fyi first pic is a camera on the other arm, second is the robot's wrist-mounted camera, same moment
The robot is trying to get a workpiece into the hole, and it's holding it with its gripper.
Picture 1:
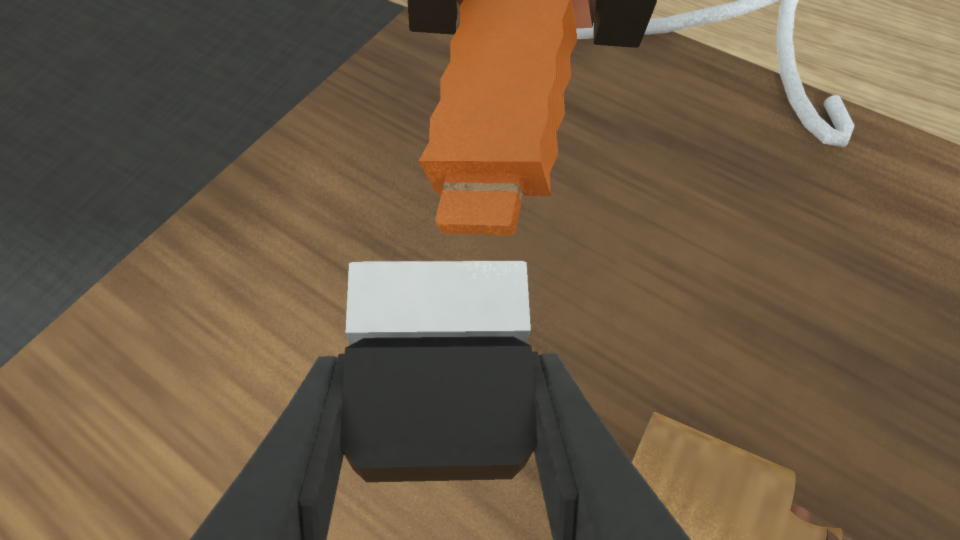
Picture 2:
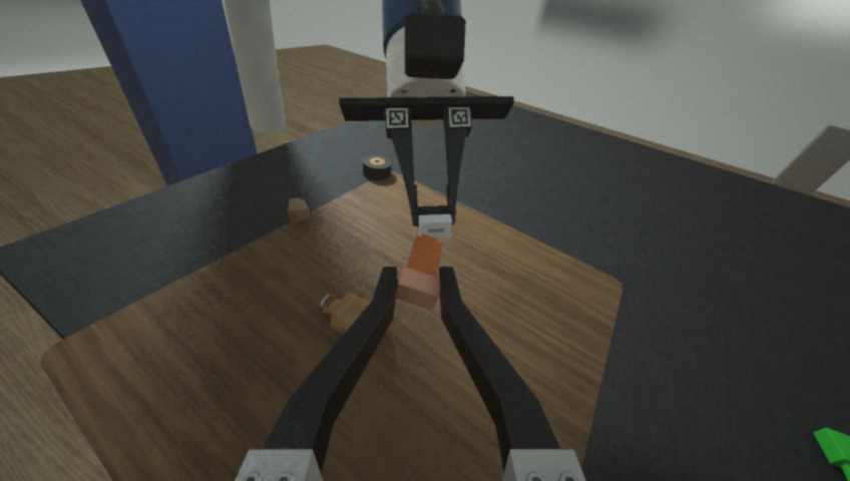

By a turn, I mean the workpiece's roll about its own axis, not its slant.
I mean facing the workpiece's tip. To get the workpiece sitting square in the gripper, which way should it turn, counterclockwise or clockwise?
clockwise
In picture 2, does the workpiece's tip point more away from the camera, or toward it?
away
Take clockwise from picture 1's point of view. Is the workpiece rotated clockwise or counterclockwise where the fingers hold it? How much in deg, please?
counterclockwise, 18°
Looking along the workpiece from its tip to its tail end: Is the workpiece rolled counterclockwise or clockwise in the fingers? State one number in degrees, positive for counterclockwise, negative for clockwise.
18
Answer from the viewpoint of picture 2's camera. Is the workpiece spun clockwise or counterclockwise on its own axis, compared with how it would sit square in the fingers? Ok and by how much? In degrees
clockwise, 18°
